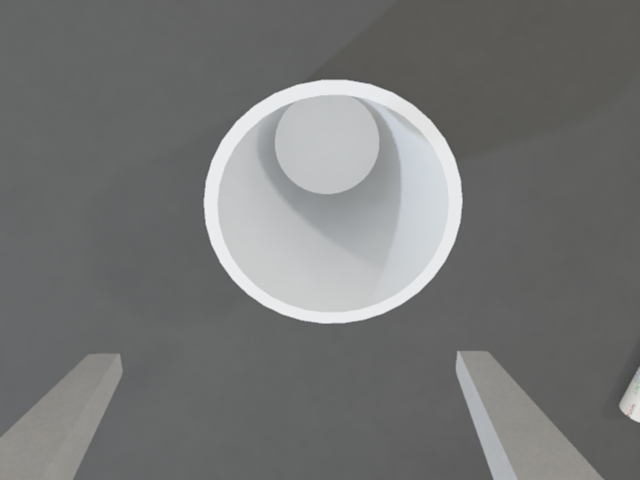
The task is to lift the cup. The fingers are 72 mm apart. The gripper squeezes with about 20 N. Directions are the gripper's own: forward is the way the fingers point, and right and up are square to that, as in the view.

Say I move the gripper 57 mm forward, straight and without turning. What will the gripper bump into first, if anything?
The cup

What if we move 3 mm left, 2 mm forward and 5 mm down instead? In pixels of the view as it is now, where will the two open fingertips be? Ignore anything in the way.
(113, 373) and (438, 371)

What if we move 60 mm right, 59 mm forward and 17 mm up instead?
(374, 195) and (613, 194)

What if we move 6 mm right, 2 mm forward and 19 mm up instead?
(138, 278) and (490, 276)
